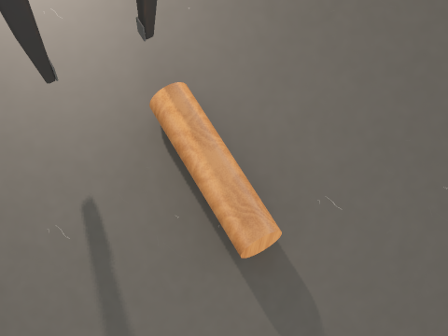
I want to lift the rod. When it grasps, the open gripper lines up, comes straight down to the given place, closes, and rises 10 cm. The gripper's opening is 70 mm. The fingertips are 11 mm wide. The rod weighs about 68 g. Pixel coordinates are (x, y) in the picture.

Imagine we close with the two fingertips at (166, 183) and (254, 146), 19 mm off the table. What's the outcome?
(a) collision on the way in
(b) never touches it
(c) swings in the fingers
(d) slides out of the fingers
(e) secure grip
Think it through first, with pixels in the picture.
Way in: clear.
The fingers overlap it by 13 mm from their tips.
Width at the pads: 32 mm
Once gripped, the pads press on it about 15° from head-on.
Weight: about 68 g
Center of mass: (212, 166), 1 mm horizontally from the middle of where it's gripped
The pads can hold that.
Answer: e
